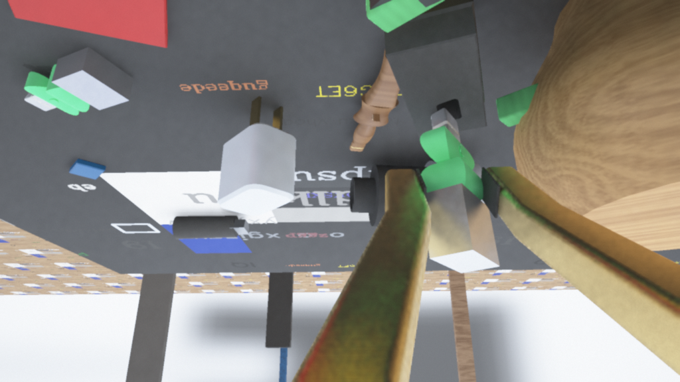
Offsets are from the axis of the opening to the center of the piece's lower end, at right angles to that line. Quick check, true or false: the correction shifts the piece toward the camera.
True

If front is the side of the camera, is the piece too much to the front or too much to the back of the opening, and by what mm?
Too much to the back, 3 mm.

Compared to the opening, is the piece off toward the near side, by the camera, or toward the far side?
Toward the far side, 3 mm.

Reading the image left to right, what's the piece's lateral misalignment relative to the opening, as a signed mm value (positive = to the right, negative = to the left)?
-2 mm

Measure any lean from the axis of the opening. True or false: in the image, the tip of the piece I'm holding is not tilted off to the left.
False

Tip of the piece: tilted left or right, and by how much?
Left by 3°

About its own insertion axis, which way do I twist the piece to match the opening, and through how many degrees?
Clockwise, through 14 degrees.

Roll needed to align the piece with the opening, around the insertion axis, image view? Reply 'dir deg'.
cw 14
